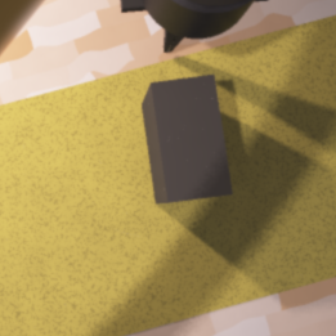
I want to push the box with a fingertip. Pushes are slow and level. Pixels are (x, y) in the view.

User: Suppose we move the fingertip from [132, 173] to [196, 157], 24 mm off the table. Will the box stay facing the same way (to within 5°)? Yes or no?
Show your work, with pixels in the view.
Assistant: In the view, it goes mostly right.
The center of mass is at [182, 144].
The push's line passes below the center of mass.
Pushing right, below the center of mass, turns it counterclockwise.
Answer: No
